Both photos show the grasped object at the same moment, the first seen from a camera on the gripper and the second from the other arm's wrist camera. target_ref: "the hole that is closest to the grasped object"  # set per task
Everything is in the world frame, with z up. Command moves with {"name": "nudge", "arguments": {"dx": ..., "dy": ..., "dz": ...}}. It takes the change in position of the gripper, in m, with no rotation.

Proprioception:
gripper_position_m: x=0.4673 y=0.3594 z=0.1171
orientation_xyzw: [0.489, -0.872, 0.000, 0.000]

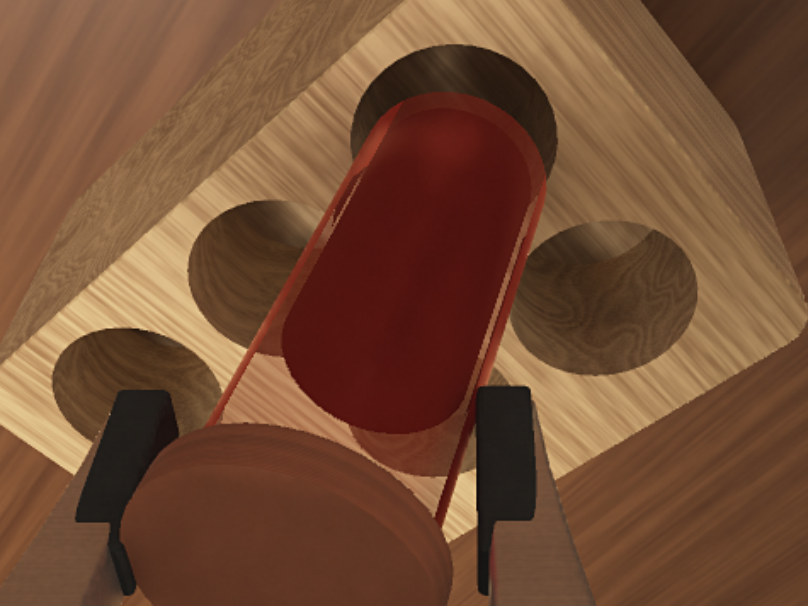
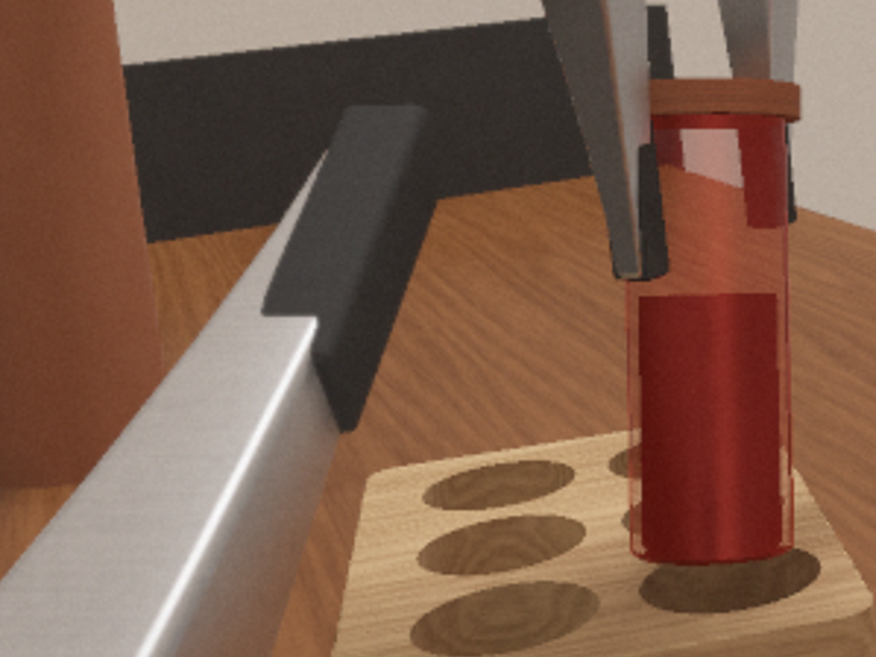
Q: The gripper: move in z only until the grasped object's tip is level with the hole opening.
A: {"name": "nudge", "arguments": {"dx": 0.0000, "dy": 0.0000, "dz": -0.0040}}
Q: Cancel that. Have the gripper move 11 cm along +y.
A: {"name": "nudge", "arguments": {"dx": 0.0000, "dy": 0.1100, "dz": 0.0000}}
